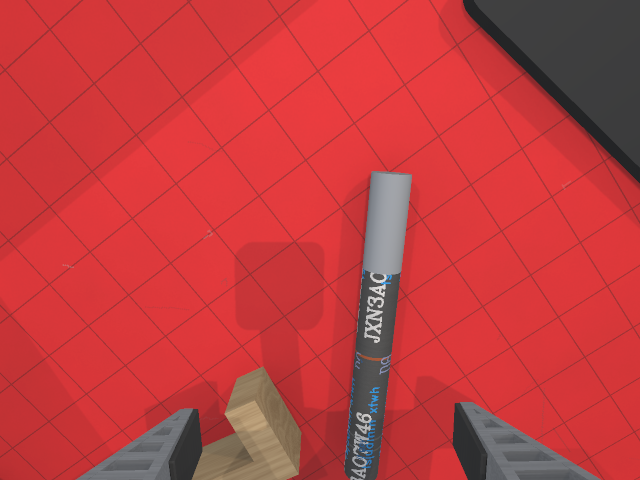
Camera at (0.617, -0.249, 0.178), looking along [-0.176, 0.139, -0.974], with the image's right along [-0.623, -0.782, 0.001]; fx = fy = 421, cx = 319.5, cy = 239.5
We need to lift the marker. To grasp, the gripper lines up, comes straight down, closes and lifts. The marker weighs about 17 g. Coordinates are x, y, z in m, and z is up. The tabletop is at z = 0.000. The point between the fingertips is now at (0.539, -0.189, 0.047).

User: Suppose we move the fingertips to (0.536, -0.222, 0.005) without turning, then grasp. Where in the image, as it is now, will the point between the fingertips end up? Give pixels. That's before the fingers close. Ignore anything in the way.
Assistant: (388, 328)

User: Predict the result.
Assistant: It's held firmly, and lifts cleanly.

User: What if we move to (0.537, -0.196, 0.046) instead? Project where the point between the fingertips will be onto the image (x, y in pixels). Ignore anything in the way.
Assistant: (343, 417)

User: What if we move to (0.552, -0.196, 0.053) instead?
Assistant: (316, 400)
